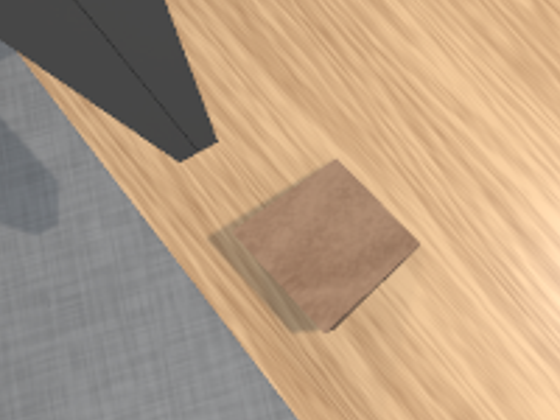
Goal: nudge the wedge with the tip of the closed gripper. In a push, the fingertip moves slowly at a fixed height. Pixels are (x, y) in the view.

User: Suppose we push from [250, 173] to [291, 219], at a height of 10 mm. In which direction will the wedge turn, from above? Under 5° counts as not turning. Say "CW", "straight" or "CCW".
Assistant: straight
